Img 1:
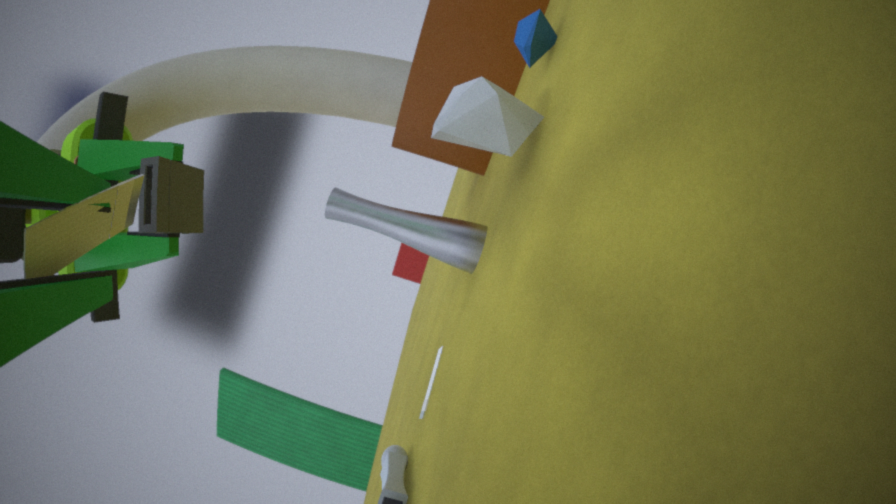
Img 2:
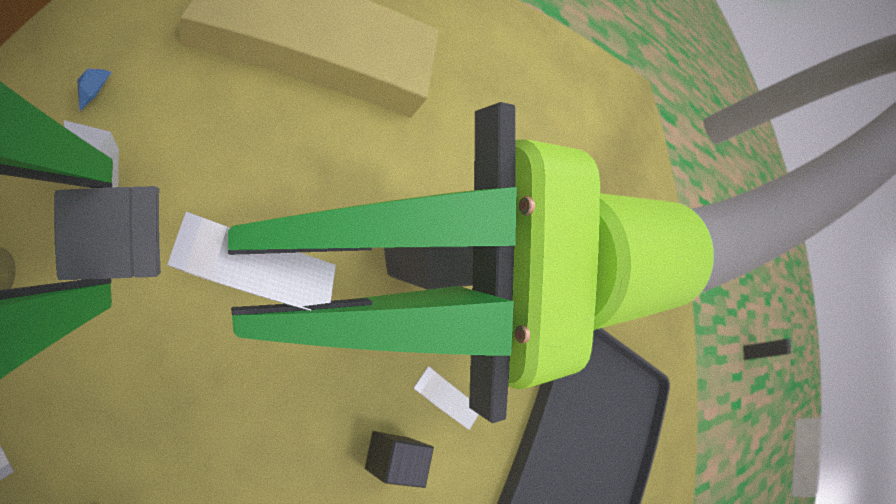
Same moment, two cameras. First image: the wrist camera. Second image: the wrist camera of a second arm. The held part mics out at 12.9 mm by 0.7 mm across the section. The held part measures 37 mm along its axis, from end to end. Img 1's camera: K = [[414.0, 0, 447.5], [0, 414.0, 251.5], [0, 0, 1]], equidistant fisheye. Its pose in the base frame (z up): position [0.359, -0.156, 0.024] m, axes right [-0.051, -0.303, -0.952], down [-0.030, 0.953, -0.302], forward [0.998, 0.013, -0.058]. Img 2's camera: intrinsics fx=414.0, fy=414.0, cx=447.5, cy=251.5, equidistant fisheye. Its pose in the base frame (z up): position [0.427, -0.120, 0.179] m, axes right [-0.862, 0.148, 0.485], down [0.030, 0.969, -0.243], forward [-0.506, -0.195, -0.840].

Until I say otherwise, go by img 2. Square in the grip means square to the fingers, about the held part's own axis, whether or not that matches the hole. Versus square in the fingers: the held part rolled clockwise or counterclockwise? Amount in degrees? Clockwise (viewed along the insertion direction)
28.6° clockwise

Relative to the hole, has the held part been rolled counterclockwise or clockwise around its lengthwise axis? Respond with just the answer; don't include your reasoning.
clockwise

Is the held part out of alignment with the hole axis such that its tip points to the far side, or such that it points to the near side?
near side

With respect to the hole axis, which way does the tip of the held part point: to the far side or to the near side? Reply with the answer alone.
near side

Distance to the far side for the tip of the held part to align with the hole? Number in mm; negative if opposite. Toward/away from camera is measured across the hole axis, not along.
-0.2

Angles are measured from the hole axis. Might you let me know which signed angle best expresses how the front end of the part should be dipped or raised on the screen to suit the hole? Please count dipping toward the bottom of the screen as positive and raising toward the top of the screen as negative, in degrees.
+20.1°

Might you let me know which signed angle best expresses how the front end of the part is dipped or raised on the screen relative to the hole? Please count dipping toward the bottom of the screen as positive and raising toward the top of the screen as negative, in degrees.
-20.1°
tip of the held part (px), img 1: (137, 199)
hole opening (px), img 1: (147, 194)
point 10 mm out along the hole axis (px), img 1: (122, 190)
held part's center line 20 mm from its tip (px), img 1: (84, 227)
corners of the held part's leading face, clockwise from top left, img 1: (142, 173), (144, 174), (133, 224), (131, 222)
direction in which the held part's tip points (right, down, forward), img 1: [-0.09, -0.37, 0.92]
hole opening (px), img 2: (156, 231)
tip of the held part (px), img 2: (176, 238)
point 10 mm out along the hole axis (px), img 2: (201, 229)
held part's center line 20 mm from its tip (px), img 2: (261, 267)
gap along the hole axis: 4.4 mm
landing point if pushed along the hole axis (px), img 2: (157, 238)
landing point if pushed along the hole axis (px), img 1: (148, 200)
